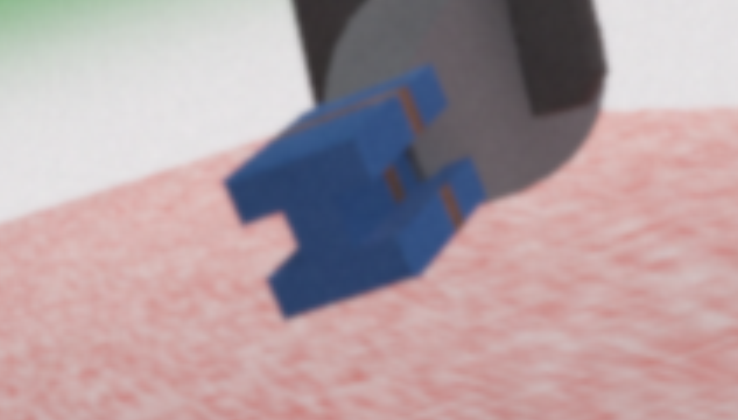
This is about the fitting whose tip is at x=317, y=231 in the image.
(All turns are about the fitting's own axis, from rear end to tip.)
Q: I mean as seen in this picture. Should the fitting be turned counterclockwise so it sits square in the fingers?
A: No
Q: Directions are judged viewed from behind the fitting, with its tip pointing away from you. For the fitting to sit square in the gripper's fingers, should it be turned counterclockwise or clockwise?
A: Counterclockwise
